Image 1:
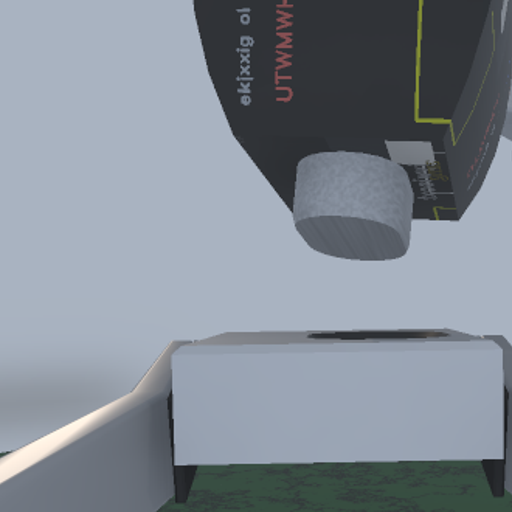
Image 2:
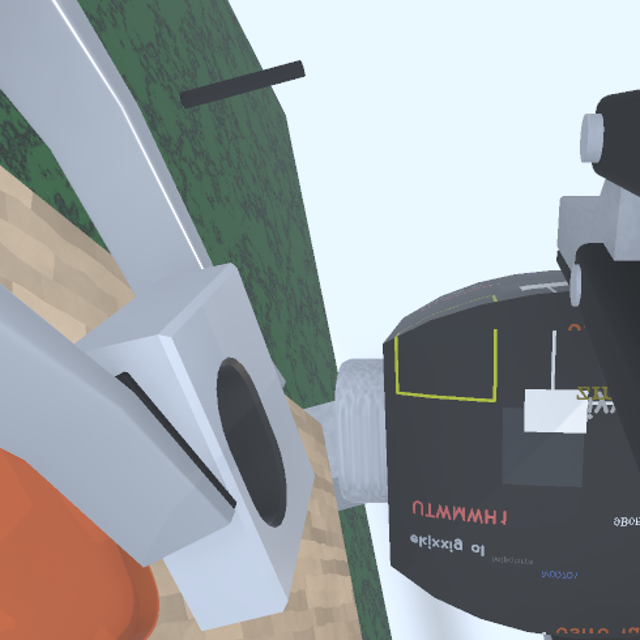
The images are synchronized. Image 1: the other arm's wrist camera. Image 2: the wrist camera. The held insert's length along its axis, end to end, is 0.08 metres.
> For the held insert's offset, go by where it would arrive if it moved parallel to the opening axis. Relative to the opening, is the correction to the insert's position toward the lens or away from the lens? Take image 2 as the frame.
Toward the lens
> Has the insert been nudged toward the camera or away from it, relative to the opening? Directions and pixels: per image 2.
Away from it
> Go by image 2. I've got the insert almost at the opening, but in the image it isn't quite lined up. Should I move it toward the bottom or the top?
top
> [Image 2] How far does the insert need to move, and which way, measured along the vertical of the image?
2 mm toward the top
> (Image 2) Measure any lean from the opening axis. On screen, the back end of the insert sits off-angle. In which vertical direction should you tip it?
Up
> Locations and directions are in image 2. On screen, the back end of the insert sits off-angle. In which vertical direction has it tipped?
Down
